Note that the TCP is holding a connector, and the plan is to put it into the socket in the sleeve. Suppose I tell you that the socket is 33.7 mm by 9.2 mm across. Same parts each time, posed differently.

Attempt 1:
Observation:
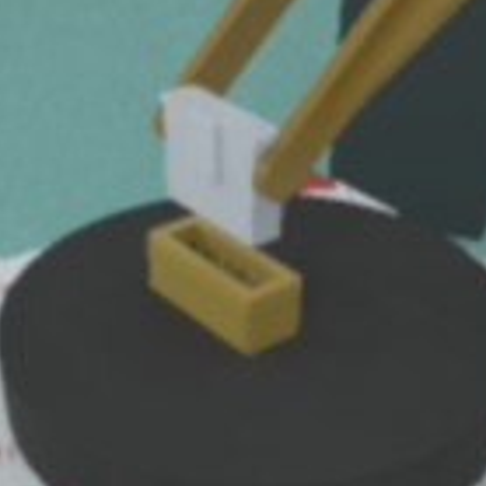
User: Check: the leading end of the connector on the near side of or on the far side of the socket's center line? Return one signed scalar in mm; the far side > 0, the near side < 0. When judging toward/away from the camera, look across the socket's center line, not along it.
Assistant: 0

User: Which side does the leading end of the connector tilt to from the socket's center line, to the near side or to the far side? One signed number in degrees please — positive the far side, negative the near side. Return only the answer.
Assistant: 0

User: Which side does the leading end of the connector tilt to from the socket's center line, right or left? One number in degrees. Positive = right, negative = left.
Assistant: 0

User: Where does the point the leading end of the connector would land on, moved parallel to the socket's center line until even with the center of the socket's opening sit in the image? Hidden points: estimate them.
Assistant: (221, 254)

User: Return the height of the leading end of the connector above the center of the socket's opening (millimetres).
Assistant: 11

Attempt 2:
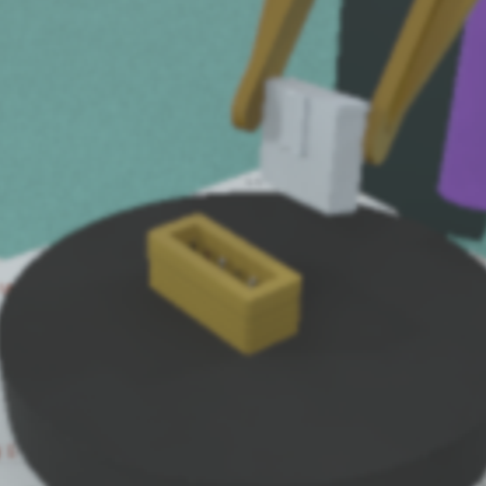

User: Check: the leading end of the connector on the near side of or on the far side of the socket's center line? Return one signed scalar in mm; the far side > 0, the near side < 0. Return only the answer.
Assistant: 19

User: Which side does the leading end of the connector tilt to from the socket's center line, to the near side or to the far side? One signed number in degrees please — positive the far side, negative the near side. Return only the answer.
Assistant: -11

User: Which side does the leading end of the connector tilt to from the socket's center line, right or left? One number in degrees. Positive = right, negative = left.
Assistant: -1

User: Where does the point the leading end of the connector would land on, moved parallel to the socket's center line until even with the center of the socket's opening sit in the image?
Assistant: (304, 218)

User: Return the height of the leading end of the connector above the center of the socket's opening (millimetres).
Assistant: 7

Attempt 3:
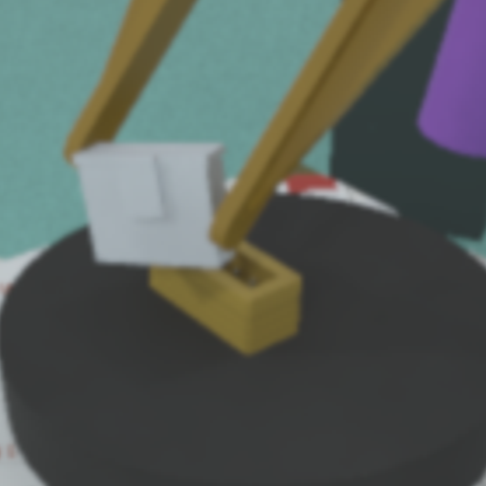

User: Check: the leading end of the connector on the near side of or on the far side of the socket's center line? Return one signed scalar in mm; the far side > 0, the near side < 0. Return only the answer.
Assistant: -10

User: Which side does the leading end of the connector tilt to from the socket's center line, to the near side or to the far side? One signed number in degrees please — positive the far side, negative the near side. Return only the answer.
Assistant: -9

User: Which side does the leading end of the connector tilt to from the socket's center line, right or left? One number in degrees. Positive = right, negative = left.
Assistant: 7

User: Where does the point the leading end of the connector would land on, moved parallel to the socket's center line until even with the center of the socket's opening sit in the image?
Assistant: (166, 277)

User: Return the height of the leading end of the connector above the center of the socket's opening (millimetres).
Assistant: 5

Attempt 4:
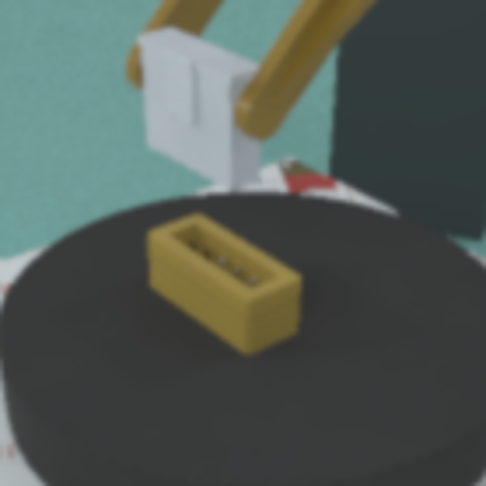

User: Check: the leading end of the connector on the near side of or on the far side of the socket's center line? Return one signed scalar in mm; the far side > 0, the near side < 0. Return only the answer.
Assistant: 1

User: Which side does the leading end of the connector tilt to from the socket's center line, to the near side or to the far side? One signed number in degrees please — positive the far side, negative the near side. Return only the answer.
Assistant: -1

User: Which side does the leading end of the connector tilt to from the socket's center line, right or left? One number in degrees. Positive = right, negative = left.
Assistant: 1

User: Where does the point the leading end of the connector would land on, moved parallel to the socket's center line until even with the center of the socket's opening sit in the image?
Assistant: (203, 252)

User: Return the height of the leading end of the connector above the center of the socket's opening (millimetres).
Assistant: 24

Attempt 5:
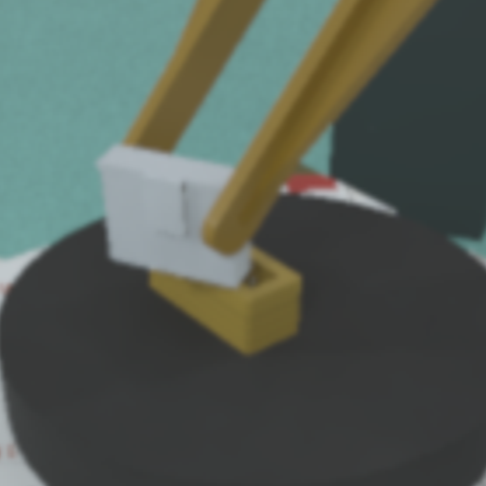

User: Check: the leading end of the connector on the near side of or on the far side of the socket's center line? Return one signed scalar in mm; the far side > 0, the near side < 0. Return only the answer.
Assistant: -8

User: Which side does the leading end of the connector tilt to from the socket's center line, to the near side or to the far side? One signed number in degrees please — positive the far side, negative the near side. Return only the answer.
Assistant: 3

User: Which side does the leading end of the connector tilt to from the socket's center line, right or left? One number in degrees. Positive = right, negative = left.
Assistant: 2

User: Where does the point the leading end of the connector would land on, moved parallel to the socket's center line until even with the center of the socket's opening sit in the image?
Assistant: (180, 272)

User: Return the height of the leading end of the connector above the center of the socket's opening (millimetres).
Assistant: 2

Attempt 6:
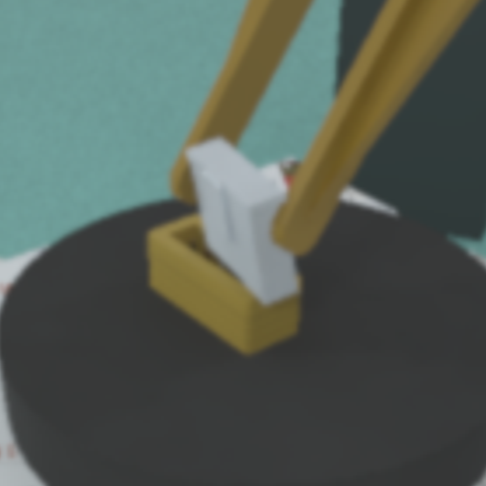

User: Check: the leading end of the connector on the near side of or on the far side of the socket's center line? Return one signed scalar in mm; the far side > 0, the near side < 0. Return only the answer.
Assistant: -9

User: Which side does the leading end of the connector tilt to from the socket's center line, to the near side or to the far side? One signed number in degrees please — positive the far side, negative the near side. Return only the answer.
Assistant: 2

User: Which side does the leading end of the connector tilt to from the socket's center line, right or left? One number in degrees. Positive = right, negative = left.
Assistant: 10

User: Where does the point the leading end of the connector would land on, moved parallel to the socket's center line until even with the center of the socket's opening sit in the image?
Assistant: (251, 273)

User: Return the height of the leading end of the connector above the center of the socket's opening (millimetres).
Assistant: 2

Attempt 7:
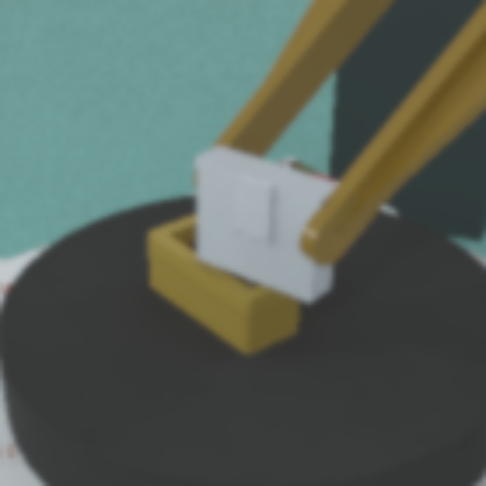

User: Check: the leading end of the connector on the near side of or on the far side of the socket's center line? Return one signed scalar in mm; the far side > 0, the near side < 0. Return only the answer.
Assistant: -11

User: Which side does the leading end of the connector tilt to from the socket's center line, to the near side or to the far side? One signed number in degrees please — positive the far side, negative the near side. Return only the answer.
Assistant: -2

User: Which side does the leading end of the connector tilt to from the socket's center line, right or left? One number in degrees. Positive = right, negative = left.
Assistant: -1

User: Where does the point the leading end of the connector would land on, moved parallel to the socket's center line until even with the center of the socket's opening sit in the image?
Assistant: (262, 278)

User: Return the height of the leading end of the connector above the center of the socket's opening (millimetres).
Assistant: 1

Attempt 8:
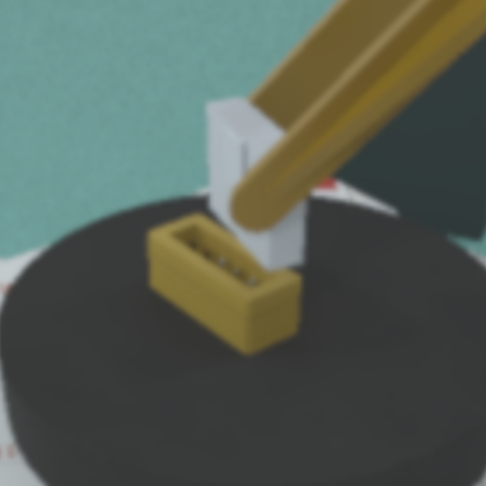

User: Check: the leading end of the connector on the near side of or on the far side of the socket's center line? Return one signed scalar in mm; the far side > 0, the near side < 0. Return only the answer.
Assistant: -10

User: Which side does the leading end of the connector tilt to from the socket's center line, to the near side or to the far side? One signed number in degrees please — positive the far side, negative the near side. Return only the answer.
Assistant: 0

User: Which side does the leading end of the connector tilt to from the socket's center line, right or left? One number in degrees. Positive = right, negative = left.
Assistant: 0

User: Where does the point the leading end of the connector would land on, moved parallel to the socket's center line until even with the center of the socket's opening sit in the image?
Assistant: (253, 275)

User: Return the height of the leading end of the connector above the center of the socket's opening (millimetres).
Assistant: 11
